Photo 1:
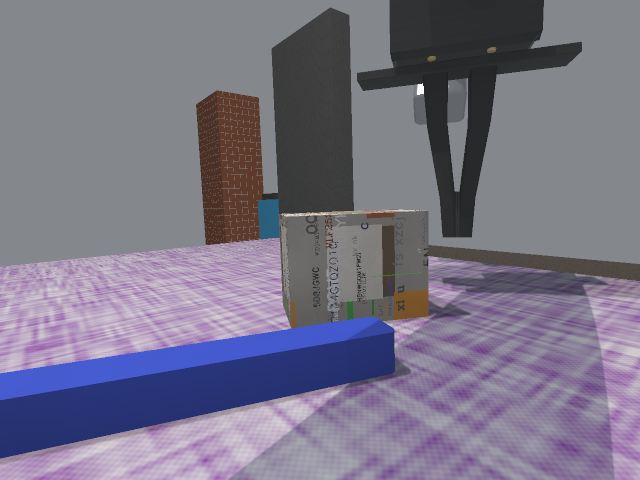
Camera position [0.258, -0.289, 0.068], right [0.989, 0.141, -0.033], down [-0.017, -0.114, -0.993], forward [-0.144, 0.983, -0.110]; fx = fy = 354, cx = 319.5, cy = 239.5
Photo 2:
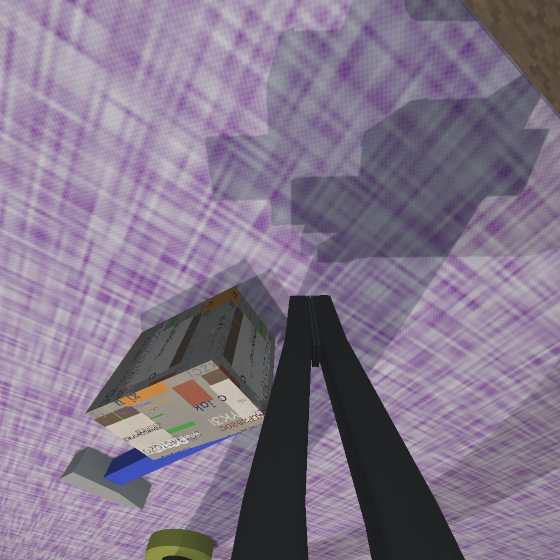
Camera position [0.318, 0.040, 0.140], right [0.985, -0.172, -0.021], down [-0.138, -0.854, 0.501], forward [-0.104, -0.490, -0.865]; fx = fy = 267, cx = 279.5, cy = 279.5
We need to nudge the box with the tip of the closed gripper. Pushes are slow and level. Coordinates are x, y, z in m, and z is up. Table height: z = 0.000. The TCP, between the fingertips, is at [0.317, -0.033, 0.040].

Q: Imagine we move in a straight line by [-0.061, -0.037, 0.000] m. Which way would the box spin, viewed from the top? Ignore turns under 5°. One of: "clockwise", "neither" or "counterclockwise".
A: neither
